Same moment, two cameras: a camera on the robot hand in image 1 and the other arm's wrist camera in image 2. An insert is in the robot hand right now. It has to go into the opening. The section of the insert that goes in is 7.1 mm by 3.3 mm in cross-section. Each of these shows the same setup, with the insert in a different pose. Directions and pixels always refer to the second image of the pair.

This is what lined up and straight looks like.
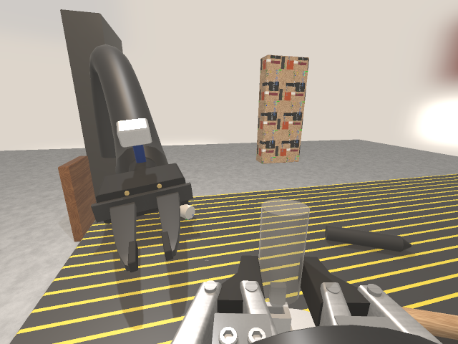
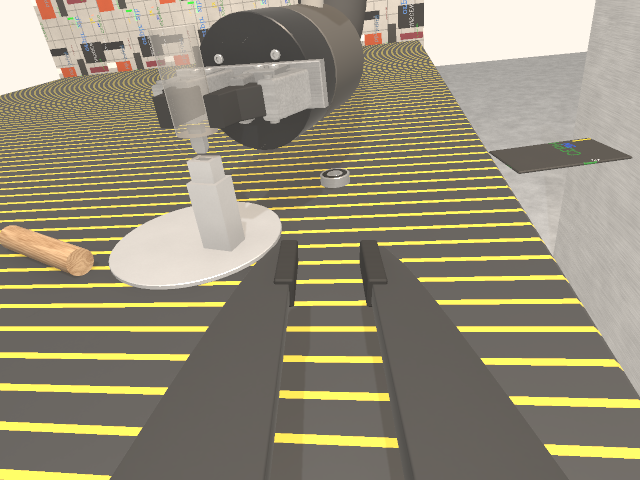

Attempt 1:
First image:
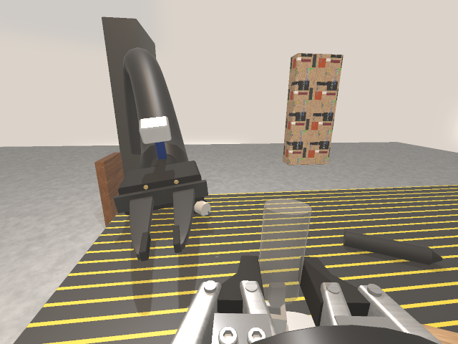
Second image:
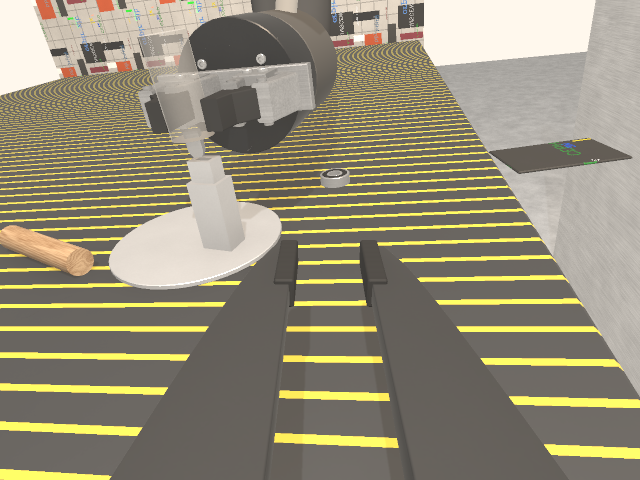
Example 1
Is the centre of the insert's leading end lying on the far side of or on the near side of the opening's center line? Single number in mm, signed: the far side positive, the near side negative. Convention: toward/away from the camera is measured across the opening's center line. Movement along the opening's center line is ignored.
0.0
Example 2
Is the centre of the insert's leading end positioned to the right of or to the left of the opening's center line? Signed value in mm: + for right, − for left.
-1.8
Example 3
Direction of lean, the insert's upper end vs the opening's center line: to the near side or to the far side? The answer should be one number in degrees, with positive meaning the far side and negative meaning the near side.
0
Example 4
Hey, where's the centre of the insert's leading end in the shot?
[199, 156]
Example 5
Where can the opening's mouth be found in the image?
[203, 158]
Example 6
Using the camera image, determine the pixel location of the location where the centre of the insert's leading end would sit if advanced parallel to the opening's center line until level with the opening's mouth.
[199, 159]
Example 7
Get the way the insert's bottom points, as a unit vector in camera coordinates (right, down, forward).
[0.15, 0.86, 0.49]
